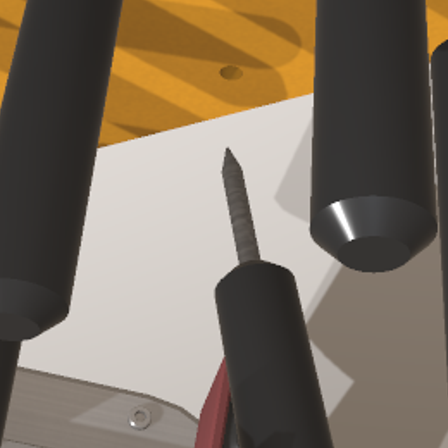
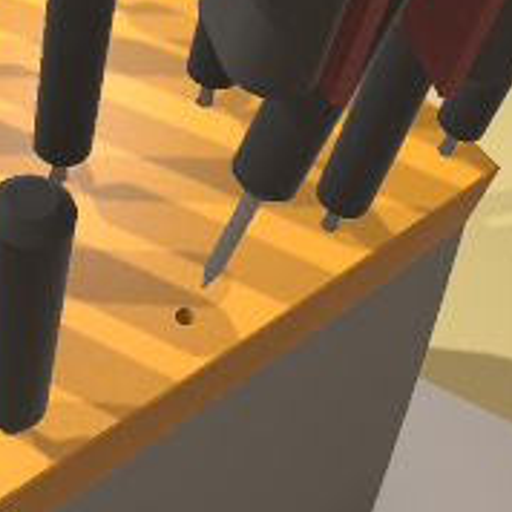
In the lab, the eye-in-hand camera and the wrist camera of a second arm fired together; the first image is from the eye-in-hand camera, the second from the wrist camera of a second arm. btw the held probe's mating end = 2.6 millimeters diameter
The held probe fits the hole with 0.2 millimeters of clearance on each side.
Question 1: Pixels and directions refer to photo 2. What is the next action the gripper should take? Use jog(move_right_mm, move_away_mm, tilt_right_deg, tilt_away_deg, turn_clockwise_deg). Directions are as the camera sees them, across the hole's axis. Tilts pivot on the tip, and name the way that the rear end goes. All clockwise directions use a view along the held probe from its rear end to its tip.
jog(-1.1, 1.4, -7, -12, 0)
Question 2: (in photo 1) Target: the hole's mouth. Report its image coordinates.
(231, 73)
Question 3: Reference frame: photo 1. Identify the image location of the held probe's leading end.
(227, 148)
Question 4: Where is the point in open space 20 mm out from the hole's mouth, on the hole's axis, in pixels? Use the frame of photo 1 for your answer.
(219, 203)
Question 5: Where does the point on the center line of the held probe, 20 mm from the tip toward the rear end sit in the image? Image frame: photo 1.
(253, 277)
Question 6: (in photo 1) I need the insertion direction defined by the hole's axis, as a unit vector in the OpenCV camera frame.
[0.02, -0.80, 0.59]
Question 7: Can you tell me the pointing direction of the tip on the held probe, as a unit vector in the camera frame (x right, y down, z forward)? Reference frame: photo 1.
[-0.20, -0.72, 0.67]
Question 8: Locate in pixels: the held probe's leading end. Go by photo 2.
(203, 286)
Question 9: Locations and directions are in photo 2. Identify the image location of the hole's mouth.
(184, 316)
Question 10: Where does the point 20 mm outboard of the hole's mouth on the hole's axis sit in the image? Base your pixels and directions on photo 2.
(212, 237)
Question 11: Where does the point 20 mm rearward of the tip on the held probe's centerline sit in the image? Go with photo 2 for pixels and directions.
(260, 183)
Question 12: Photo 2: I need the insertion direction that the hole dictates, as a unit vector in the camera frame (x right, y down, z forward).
[-0.10, 0.51, 0.85]
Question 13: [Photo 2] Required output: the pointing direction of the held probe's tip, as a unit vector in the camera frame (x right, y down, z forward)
[-0.29, 0.62, 0.73]
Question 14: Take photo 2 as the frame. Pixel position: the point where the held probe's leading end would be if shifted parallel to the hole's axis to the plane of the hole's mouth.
(189, 326)
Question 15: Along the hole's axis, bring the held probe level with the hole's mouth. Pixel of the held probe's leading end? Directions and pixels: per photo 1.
(233, 81)
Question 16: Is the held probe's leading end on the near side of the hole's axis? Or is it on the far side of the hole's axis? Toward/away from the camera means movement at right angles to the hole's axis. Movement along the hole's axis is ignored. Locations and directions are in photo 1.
far side
